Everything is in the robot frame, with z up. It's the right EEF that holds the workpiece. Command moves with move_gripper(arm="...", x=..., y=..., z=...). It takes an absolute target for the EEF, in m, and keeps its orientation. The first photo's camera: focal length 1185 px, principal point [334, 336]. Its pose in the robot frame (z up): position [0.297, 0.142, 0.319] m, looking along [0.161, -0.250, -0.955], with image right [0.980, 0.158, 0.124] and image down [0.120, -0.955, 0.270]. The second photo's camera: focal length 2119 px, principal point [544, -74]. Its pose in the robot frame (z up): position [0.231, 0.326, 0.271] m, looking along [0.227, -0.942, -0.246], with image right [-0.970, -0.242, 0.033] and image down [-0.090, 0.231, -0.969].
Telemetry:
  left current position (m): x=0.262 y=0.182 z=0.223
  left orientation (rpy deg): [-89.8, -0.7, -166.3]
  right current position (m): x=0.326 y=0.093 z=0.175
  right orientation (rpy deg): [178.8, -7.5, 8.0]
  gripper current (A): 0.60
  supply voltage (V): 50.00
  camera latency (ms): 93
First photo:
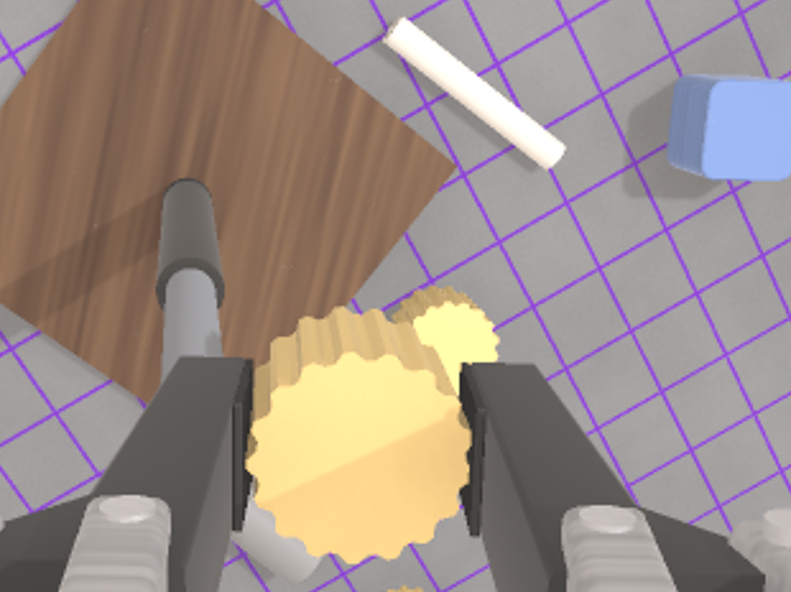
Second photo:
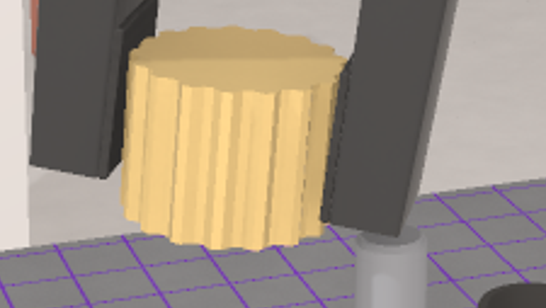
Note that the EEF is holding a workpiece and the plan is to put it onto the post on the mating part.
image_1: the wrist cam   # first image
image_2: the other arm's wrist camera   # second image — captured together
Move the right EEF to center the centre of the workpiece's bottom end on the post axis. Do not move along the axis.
move_gripper(arm="right", x=0.306, y=0.090, z=0.175)
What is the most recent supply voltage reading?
50.00 V
